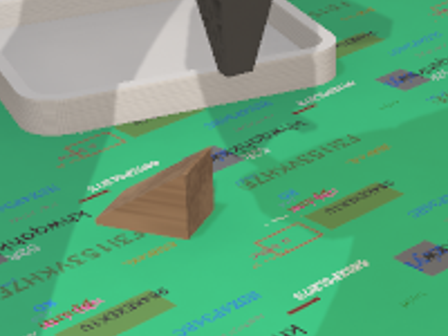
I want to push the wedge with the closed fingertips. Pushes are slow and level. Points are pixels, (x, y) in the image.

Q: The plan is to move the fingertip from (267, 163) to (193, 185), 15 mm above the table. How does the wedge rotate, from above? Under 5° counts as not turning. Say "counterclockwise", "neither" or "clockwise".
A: clockwise
